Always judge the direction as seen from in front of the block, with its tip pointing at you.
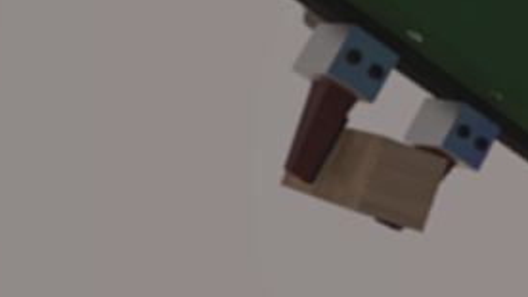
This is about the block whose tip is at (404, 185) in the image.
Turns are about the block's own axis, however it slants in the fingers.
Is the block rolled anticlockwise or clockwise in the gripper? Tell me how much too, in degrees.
10° anticlockwise

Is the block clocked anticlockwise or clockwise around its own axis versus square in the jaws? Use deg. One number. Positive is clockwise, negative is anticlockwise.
-10
